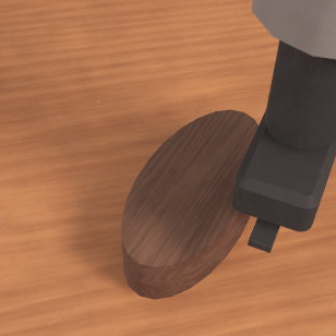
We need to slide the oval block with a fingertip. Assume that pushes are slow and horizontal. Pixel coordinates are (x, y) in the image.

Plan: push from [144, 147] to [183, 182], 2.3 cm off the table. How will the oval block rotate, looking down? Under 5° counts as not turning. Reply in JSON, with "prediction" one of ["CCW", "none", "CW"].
{"prediction": "none"}
